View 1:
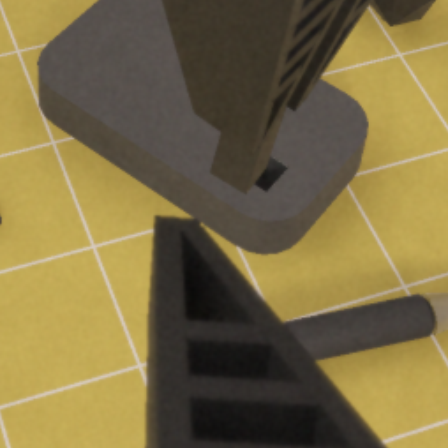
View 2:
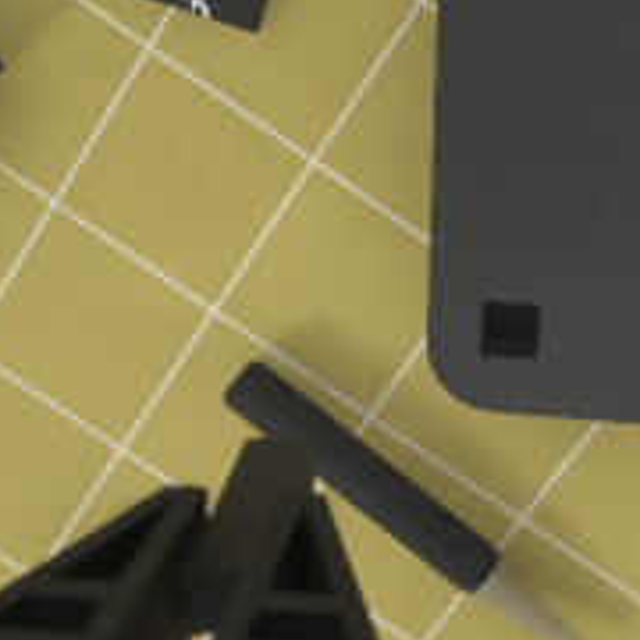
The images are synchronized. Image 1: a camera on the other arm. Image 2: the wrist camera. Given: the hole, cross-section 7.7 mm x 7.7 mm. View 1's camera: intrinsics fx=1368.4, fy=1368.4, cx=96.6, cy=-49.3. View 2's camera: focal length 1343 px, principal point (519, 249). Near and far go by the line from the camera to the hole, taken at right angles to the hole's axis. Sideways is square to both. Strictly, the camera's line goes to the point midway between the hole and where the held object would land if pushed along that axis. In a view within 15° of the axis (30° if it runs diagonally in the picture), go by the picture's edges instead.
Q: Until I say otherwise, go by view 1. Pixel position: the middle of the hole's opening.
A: (261, 169)
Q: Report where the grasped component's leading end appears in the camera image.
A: (238, 170)
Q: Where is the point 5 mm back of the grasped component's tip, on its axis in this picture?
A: (243, 152)
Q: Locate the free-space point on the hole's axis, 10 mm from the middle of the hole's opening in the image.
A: (266, 137)
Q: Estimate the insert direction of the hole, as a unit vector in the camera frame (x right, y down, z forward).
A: [-0.01, 0.72, 0.69]
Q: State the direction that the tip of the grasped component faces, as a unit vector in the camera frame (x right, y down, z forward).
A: [-0.11, 0.70, 0.70]
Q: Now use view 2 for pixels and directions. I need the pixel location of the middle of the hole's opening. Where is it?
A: (510, 330)
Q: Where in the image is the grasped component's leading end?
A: (281, 465)
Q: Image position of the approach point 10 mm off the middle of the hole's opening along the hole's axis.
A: (502, 356)
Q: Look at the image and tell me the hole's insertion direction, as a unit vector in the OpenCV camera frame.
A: [0.09, -0.27, 0.96]
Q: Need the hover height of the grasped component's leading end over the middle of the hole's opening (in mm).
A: 29.6 mm
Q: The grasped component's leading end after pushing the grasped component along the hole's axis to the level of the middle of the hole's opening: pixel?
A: (337, 372)
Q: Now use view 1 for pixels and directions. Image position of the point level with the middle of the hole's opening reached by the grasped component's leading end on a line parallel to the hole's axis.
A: (224, 268)
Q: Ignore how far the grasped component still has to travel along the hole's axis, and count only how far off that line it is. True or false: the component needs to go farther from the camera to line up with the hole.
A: True
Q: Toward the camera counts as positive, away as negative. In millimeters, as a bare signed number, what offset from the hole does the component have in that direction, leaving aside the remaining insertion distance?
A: 24.0
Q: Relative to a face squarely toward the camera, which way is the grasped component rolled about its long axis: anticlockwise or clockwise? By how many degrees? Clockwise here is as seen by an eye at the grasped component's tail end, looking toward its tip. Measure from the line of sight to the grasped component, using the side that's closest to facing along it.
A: clockwise, 16 degrees
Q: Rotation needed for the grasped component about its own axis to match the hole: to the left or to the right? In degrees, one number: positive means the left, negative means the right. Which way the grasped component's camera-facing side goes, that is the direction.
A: 6
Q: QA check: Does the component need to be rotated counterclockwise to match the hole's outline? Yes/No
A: No
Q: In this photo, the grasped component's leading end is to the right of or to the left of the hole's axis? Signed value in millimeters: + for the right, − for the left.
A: -4.1
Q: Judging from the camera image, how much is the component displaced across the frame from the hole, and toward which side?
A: 4.1 mm toward the left
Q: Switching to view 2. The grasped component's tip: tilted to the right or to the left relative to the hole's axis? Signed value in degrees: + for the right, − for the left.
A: -4
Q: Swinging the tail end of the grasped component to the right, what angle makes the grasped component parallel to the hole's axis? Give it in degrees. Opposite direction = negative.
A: -4
